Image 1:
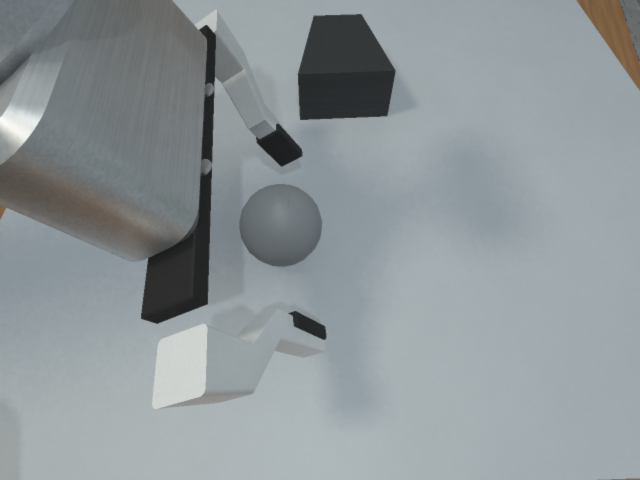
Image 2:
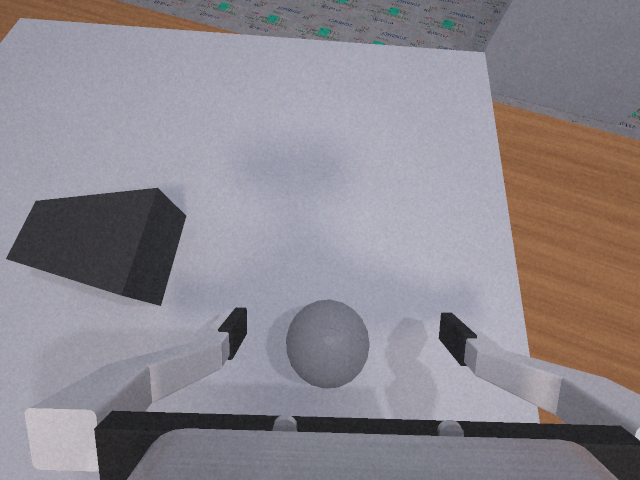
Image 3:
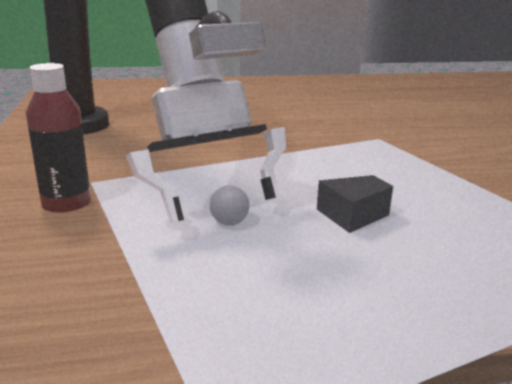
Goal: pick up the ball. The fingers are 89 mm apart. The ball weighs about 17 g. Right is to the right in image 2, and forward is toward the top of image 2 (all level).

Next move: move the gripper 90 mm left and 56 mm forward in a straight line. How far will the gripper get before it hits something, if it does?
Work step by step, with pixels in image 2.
Path of the gripper's tip: [342, 323] to [171, 215]
Height above the table: 19 mm to 19 mm
After 49 mm, a finger hits the trapezoidal block at [130, 264].
Answer: About 49 mm
